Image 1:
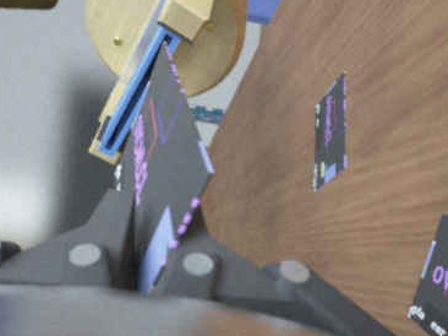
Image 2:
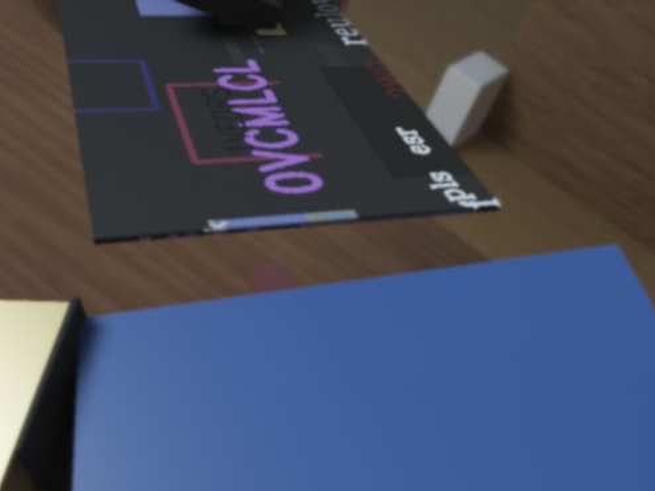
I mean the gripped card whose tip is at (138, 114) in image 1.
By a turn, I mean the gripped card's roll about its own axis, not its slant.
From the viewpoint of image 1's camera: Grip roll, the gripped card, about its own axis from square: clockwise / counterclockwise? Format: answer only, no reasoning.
Clockwise
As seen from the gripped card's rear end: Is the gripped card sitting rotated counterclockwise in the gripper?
No
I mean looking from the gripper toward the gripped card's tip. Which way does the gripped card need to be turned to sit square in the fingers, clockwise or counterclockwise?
Counterclockwise
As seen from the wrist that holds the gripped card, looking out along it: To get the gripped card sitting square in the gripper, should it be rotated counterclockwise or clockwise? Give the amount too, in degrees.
17 deg counterclockwise
